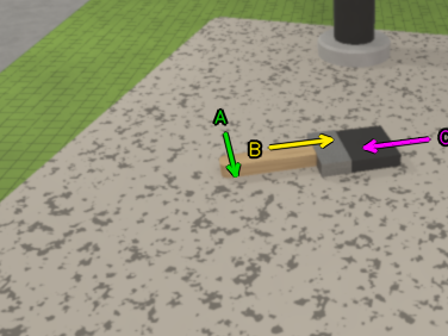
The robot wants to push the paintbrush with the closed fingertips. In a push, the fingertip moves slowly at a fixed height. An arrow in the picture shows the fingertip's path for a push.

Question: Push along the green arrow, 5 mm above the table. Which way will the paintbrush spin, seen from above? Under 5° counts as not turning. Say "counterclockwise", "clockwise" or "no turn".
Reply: counterclockwise
